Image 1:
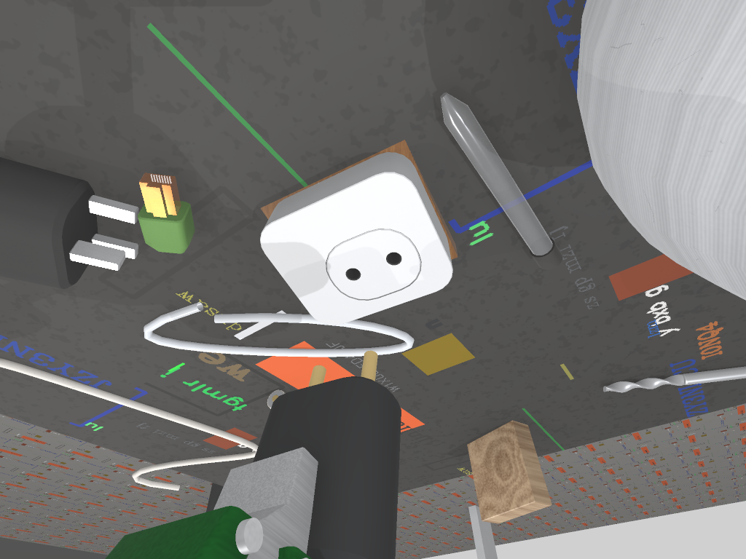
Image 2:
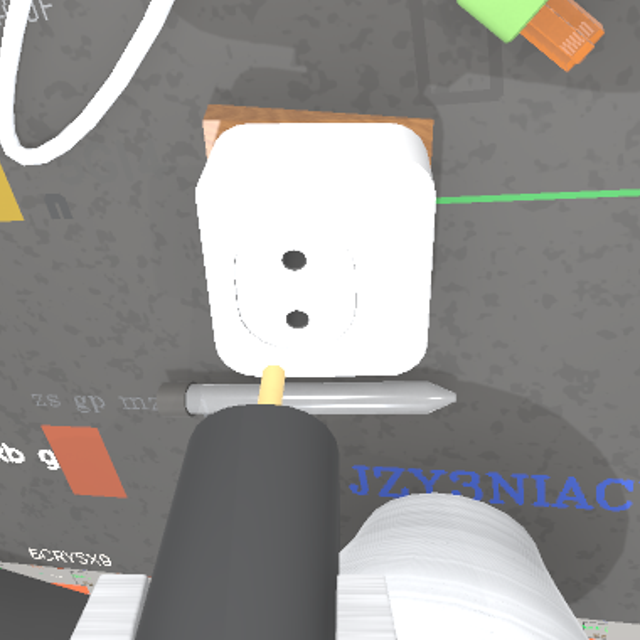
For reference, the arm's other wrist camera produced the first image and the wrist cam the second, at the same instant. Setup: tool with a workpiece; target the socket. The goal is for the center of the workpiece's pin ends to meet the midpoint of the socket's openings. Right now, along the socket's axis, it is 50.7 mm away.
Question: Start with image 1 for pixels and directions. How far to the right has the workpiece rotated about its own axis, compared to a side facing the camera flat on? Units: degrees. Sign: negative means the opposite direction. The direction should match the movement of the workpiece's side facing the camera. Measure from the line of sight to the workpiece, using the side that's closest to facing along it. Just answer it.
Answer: -36
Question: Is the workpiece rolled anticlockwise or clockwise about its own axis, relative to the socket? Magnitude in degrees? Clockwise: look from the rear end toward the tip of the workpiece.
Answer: 0 degrees
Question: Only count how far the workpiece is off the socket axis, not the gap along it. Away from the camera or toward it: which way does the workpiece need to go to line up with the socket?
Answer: toward
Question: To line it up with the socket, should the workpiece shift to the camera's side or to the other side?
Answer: the camera's side
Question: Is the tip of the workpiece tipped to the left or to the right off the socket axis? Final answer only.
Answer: Right
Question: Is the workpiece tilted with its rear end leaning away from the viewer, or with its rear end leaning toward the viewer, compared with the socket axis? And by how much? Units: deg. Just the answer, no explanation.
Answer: Away, 1 degree
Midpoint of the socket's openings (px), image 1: (373, 266)
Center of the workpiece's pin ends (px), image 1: (344, 361)
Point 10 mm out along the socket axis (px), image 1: (371, 280)
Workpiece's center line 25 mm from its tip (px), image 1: (332, 429)
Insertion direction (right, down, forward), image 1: [0.06, -0.59, 0.81]
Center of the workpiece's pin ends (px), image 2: (276, 409)
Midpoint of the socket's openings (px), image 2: (295, 290)
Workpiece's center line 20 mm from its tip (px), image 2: (266, 489)
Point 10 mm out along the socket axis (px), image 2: (293, 313)
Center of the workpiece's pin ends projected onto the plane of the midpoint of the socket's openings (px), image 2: (294, 268)
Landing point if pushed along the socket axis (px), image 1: (358, 272)
